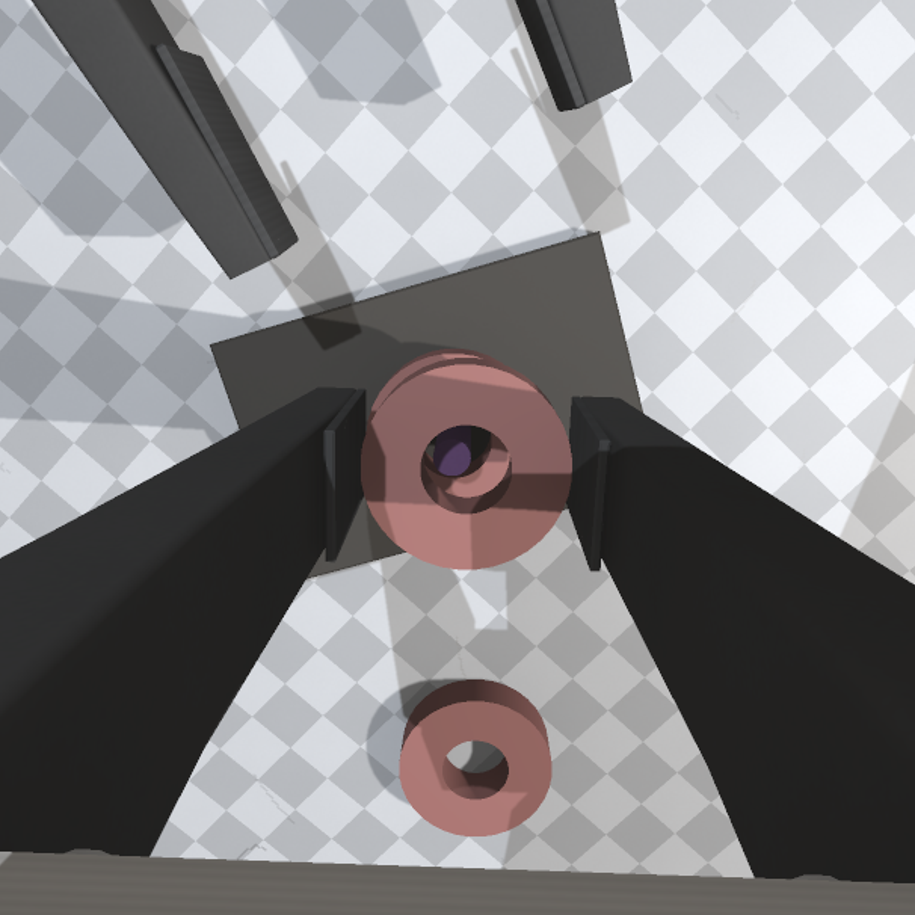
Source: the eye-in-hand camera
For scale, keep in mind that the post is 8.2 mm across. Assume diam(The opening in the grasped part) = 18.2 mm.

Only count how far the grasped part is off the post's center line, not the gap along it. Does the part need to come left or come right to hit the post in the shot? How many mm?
Left, 3 mm
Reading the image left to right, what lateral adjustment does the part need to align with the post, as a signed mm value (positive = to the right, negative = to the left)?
-3 mm
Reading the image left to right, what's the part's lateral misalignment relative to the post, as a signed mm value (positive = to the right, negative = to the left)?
+3 mm
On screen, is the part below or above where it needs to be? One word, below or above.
above
